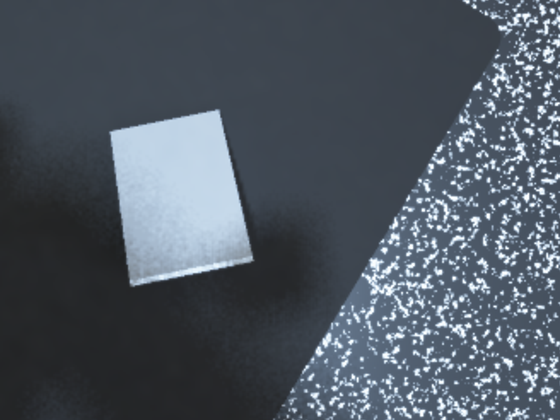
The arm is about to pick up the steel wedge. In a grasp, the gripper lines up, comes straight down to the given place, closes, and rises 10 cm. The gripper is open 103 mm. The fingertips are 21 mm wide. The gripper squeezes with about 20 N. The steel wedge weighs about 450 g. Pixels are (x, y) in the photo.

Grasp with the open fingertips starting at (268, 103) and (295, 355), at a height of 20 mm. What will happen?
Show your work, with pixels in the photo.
Way in: clear.
Between the pads: nothing. They close 3 mm to the side of it.
Answer: The fingers miss it, and close on air.
